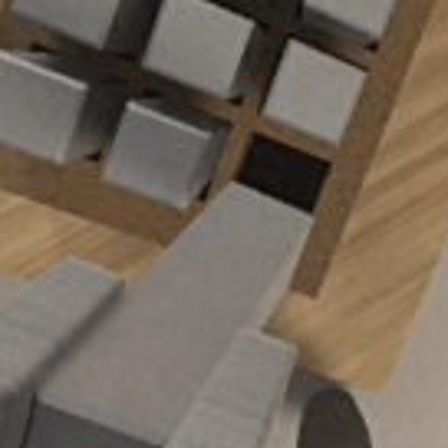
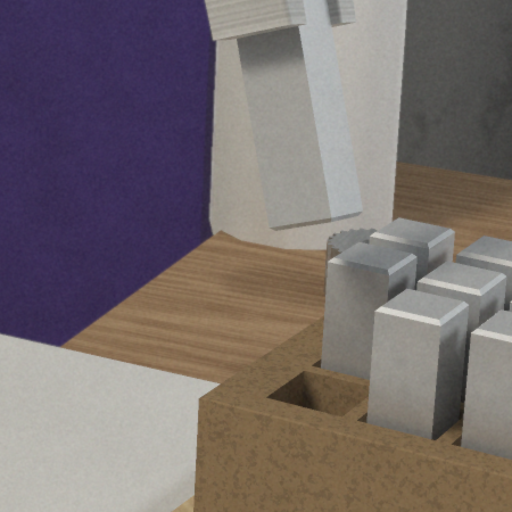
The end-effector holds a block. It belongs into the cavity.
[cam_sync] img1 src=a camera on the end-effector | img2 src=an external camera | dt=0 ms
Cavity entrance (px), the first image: (277, 185)
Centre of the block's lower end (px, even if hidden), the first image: (262, 232)
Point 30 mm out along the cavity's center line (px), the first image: (272, 204)
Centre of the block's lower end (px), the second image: (317, 223)
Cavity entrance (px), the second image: (322, 393)
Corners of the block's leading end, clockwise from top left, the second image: (275, 230), (304, 224), (358, 216), (330, 222)
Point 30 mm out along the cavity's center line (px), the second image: (330, 270)
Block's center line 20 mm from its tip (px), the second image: (302, 135)
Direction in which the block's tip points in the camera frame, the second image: [0.17, 0.99, 0.03]
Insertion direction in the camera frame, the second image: [-0.07, 0.95, 0.31]
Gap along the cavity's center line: 40 mm
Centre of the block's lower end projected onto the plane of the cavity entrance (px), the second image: (306, 389)
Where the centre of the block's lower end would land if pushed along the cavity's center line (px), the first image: (270, 202)
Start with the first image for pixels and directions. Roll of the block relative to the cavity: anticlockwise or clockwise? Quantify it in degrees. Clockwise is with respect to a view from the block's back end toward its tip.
0°
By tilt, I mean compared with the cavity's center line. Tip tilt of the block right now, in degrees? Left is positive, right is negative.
-16°
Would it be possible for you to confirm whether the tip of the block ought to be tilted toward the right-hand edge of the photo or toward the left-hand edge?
It ought to be tilted toward the left-hand edge.
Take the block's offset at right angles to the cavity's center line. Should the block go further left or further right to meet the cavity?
right
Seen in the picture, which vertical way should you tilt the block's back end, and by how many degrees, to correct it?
Up, 14°
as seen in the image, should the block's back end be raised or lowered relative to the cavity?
it should be raised.
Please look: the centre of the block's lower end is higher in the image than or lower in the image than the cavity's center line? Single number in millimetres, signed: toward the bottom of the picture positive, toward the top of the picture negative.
4
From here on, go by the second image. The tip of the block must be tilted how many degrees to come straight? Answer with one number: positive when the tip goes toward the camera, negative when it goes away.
-17°
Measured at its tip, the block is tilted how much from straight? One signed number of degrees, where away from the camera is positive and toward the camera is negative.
-17°
